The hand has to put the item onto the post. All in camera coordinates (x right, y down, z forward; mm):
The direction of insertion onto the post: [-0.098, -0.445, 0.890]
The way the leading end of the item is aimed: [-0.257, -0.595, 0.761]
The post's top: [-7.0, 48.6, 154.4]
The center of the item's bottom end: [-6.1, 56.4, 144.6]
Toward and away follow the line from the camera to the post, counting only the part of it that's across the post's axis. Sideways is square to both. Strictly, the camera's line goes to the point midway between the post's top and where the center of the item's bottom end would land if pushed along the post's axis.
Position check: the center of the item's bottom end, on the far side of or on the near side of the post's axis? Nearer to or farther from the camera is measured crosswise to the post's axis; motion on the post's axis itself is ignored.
far side
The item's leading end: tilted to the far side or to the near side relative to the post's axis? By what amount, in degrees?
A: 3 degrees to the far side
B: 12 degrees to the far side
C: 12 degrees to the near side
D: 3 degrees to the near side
C
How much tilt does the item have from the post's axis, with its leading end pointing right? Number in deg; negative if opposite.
-9
